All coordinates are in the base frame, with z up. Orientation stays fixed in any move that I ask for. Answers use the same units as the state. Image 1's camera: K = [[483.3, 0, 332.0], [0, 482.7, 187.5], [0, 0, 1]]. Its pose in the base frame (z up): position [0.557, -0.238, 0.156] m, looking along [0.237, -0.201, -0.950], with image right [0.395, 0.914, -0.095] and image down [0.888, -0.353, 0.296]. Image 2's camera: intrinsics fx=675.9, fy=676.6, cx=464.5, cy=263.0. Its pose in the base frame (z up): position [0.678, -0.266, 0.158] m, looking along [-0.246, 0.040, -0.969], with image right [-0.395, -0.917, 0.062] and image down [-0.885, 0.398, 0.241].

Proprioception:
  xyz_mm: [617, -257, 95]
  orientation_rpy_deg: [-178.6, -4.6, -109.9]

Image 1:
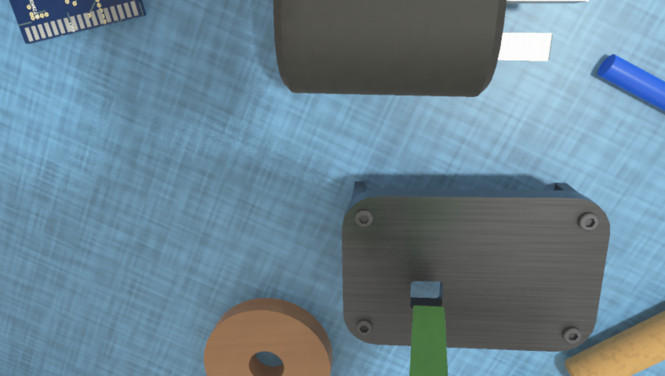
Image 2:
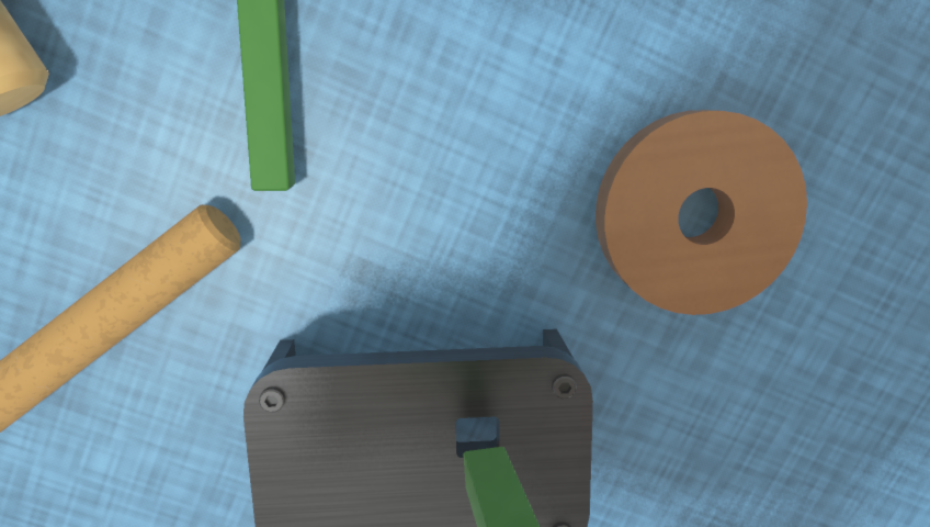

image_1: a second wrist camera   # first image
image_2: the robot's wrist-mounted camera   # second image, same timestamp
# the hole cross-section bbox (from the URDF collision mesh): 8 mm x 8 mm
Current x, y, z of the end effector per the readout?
[617, -257, 95]

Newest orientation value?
[-178.6, -4.6, -109.9]
